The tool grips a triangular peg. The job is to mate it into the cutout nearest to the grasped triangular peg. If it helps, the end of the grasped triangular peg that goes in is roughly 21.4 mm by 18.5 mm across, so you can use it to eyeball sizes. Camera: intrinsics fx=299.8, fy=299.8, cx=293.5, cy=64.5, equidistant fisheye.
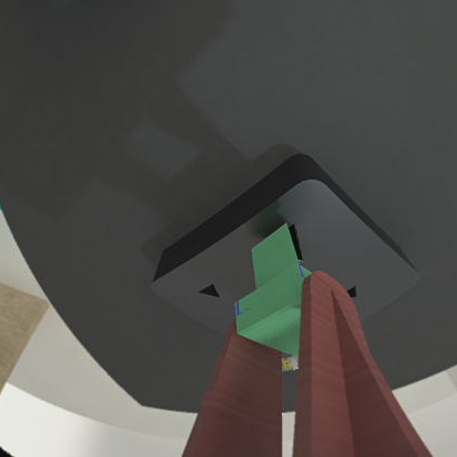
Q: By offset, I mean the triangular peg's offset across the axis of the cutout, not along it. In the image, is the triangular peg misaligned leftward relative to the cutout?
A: Yes
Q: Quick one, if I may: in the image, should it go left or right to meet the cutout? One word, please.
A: right
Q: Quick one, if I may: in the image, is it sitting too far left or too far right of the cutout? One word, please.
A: left
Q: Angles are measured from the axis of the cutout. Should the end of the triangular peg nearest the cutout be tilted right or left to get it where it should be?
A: right
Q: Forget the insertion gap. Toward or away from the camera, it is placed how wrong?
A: Too much toward the camera
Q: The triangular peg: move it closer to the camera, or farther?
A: Farther
